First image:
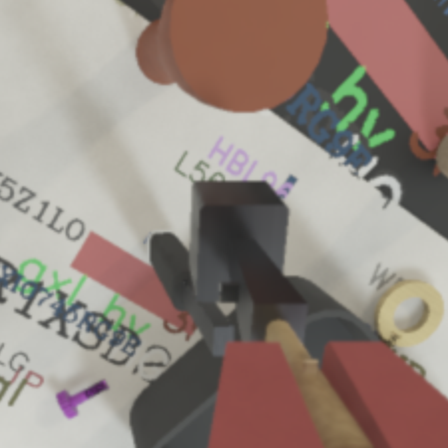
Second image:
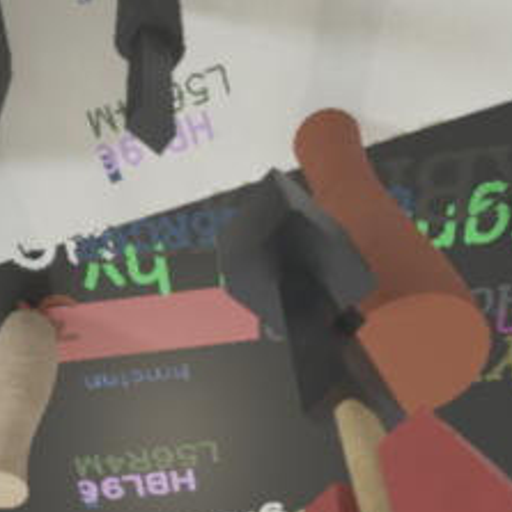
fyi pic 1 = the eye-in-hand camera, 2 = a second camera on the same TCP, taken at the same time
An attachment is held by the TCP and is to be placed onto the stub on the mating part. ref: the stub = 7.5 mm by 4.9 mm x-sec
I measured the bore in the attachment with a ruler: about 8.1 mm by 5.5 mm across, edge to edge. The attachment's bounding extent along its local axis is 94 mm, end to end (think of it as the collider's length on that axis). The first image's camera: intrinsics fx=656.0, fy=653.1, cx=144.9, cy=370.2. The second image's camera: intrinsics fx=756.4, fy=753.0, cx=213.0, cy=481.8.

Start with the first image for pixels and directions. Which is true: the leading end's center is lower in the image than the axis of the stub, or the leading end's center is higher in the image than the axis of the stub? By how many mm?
higher, 29 mm
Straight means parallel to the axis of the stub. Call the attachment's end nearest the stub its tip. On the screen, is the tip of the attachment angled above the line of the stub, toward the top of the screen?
Yes
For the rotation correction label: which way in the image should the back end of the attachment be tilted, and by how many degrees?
Right, 7°
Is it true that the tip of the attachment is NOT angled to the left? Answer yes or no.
yes
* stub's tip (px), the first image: (223, 341)
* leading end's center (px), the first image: (228, 224)
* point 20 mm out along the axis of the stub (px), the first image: (245, 374)
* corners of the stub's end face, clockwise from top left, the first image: (214, 327), (234, 326), (232, 355), (213, 356)
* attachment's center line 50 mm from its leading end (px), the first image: (265, 311)
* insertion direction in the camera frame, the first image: [-0.12, -0.40, 0.91]
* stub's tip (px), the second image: (150, 131)
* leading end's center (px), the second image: (281, 236)
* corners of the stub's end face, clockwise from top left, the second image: (141, 104), (177, 134), (159, 157), (123, 128)
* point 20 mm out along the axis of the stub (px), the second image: (151, 185)
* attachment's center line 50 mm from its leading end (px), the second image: (339, 375)
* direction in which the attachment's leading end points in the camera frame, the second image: [-0.08, -0.62, 0.78]
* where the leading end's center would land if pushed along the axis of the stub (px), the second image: (279, 228)
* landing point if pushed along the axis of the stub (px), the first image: (225, 222)
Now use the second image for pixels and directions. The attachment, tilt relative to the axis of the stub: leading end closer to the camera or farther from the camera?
farther
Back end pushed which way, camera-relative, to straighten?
Away from the camera.
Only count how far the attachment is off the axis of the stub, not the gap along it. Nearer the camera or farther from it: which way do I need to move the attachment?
Nearer the camera.
